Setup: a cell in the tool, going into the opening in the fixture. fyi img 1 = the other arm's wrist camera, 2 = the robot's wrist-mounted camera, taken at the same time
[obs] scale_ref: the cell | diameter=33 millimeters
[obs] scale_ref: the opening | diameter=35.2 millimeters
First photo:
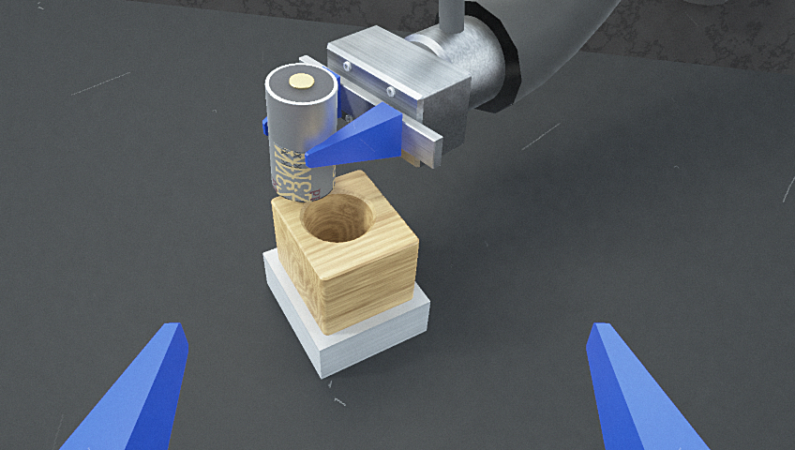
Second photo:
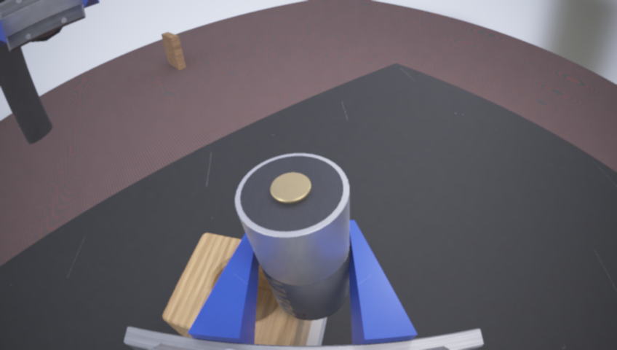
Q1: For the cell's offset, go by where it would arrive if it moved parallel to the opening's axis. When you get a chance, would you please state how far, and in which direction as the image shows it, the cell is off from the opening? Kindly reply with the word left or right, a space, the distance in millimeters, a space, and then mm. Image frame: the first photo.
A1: left 16.8 mm
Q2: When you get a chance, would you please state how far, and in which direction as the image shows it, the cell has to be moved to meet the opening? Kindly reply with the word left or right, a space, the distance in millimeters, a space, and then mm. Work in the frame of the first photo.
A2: right 16.8 mm
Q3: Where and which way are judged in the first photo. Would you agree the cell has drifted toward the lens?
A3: No
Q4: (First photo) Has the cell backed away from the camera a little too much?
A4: Yes
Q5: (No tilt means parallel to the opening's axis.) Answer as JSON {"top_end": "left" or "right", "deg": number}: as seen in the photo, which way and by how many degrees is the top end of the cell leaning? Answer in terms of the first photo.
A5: {"top_end": "right", "deg": 2}
